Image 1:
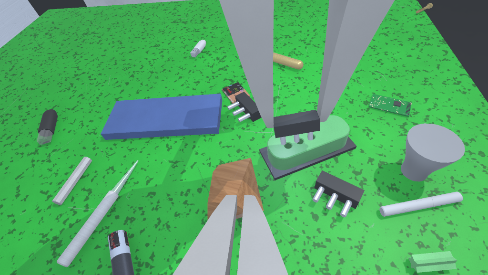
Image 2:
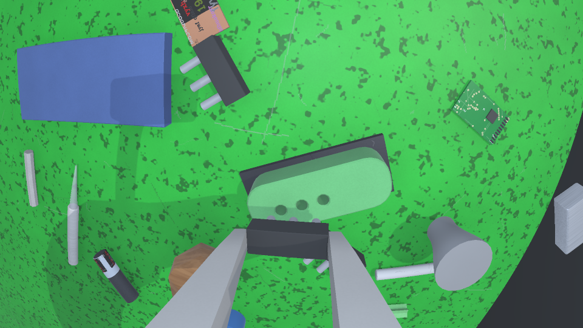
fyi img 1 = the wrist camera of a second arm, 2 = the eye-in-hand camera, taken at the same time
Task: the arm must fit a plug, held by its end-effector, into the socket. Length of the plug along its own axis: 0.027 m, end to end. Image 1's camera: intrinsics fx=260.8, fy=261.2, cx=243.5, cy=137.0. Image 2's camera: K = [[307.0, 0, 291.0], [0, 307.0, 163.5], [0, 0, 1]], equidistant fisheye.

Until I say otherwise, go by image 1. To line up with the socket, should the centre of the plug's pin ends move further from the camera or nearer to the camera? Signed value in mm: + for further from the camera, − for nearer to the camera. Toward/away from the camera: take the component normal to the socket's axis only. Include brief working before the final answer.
Image 1: leading end at (296, 140), socket at (299, 141)
Image 2: leading end at (293, 220), socket at (301, 205)
Let g be the gap along the axis, d the offset away from image 1's camera, and s the offset to the right in image 1
s ≈ -2.7 mm
In image 1 it looks -0.1 mm out along the axis: 0.63 g + 0.78 d + 0.01 s = -0.1
In image 2 it looks 8.2 mm out along the axis: 0.48 g - 0.85 d + 0.2 s = 8.2
Solving: g = 7.4 mm, d = -6.1 mm
So: 6.1
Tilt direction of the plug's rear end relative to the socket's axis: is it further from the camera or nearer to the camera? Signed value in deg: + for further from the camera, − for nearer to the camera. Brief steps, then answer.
If it were straight, the plug would be seen about 39° from end-on
It's seen about 44° from end-on
Its rear end leans 44 - 39 = 5° further from the camera, so its leading end points nearer to the camera
So: 5
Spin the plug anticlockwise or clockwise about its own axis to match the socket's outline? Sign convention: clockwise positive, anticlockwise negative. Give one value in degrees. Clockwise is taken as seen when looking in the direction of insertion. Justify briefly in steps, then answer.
Across its leading end, its midline runs from (281, 143) to (312, 138)
Matched to the socket, that would run from (282, 146) to (311, 135)
So it's rolled about 17° clockwise
So: -17
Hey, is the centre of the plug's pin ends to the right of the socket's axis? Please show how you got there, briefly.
Leading end at (296, 140), socket at (299, 141)
Gap along the axis ≈ 7.4 mm
Pushed straight in, it lands at (296, 145)
Its miss has a component of 3.0 px to the left
Scale that way ≈ 1.11 px/mm
Offset = 3.0 / 1.11 = 2.7 mm
So: No
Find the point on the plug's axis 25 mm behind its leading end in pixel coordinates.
(295, 119)
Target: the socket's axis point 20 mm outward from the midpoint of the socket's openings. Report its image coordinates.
(301, 126)
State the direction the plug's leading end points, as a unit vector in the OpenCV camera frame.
[0.19, 0.71, 0.68]
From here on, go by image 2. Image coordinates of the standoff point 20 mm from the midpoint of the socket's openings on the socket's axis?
(300, 225)
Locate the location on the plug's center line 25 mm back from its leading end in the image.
(286, 243)
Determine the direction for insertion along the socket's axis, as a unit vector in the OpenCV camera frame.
[0.05, -0.36, 0.93]
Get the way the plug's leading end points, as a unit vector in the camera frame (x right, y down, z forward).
[0.13, -0.25, 0.96]
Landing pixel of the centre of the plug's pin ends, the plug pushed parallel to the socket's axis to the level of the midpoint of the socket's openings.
(294, 213)
